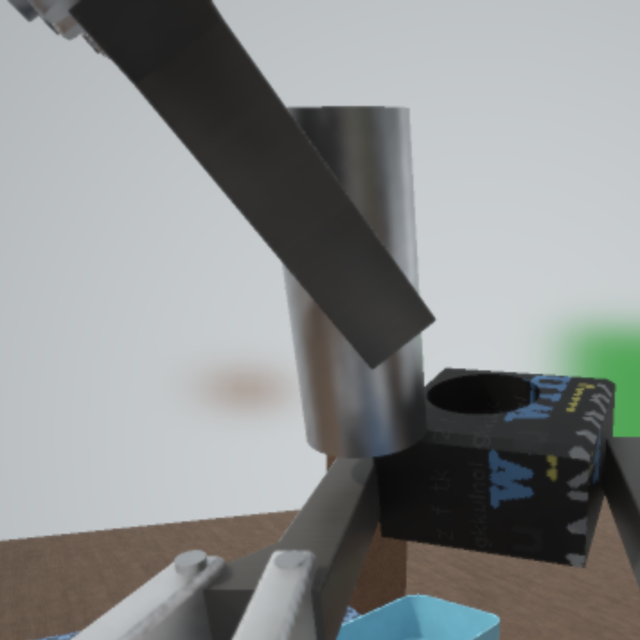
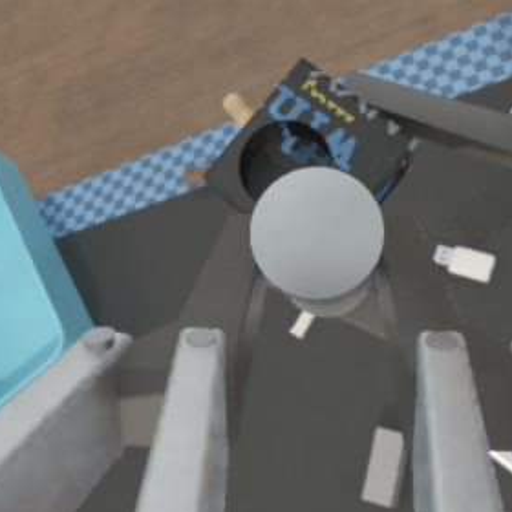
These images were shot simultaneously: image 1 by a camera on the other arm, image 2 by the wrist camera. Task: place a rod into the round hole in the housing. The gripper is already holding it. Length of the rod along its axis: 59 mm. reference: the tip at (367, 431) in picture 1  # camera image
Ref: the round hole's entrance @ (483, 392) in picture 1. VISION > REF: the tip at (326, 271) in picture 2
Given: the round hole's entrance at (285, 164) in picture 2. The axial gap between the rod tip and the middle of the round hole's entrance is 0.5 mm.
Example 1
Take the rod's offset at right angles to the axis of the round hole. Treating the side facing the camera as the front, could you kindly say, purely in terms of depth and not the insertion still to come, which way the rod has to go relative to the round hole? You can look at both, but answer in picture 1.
Toward the back
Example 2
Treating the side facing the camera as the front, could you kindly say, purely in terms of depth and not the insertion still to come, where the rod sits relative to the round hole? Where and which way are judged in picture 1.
In front of it
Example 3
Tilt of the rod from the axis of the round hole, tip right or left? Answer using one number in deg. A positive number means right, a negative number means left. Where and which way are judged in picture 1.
-0.9
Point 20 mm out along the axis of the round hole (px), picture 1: (480, 308)
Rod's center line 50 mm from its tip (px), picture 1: (342, 169)
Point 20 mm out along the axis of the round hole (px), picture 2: (277, 143)
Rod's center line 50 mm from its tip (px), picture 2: (318, 240)
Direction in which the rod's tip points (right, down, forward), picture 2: [0.05, 0.23, 0.97]
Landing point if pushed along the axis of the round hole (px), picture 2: (326, 271)
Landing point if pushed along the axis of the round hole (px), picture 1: (367, 433)
